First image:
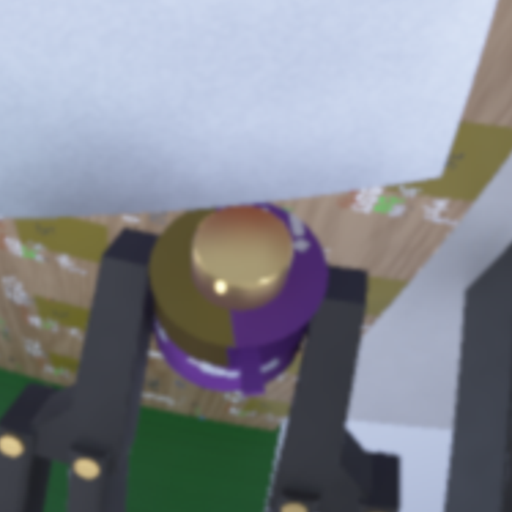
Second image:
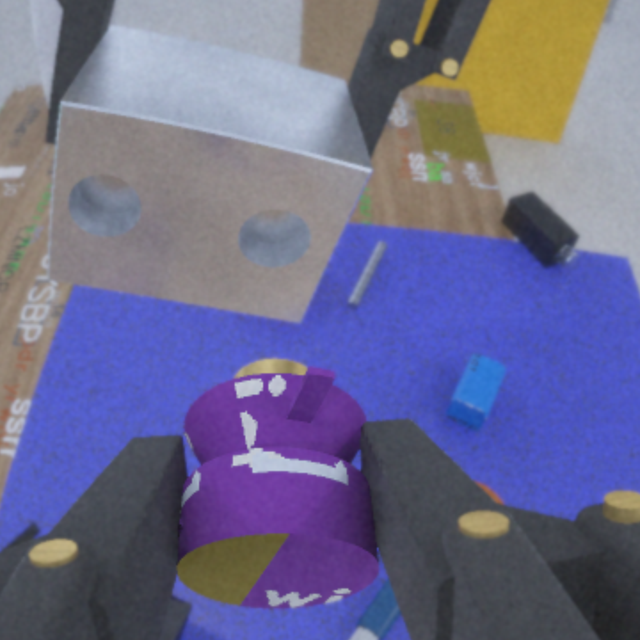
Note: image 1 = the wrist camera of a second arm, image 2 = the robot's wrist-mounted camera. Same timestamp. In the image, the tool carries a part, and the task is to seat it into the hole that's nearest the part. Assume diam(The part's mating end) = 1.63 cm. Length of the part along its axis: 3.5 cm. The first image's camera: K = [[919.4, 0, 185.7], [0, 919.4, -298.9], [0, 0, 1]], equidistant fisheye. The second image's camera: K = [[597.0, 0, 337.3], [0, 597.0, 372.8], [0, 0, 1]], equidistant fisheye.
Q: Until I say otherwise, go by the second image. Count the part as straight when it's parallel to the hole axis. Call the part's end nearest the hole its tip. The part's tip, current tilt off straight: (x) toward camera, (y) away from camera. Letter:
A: y

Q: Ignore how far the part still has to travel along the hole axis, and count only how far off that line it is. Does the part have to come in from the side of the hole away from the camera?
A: No

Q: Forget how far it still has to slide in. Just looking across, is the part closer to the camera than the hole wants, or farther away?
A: closer

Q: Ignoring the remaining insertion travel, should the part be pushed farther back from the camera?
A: Yes.

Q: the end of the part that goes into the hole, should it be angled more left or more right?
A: left

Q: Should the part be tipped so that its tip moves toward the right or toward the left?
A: Its tip should move toward the left.

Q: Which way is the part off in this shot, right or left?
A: It's off to the left.
